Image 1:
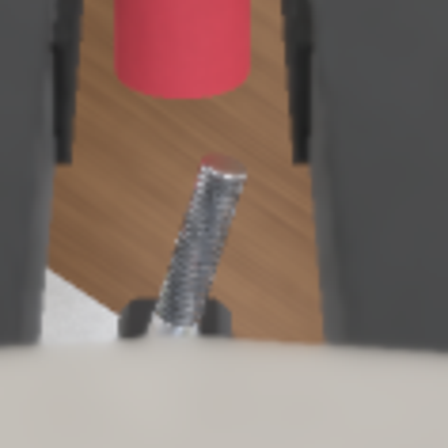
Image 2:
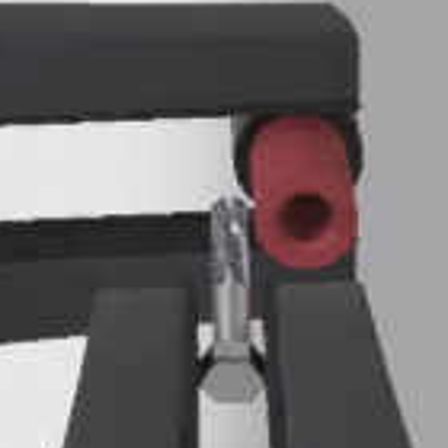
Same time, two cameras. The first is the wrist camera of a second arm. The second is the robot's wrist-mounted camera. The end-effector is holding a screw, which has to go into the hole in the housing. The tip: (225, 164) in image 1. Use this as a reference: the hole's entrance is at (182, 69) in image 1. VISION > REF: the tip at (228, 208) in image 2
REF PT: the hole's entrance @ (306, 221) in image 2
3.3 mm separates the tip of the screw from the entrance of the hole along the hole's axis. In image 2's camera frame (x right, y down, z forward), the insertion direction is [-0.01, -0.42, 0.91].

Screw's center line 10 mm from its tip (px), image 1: (181, 304)
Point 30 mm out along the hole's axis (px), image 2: (330, 391)
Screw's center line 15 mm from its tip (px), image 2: (231, 333)
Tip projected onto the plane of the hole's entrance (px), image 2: (228, 192)
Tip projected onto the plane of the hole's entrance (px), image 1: (225, 115)
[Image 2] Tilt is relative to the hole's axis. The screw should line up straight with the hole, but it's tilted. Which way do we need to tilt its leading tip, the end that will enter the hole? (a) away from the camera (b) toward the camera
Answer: a
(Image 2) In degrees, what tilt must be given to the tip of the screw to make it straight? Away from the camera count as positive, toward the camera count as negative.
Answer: +16°
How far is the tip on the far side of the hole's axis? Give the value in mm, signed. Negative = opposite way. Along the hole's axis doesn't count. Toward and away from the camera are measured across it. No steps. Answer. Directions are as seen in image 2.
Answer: -3.2
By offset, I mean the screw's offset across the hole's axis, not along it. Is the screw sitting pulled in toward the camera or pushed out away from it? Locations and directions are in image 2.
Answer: Pulled in toward the camera, 3.2 mm.
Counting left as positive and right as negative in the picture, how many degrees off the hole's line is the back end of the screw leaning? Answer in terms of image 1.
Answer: 16°
